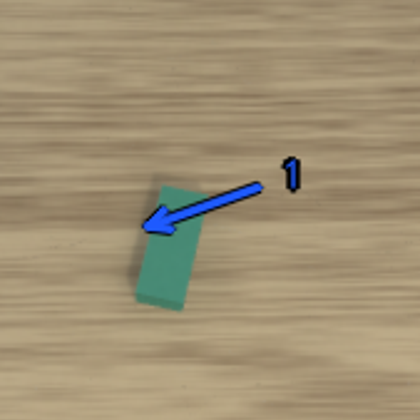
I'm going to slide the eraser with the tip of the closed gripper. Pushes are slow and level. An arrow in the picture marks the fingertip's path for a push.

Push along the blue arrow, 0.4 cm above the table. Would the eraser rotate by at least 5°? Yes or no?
Yes
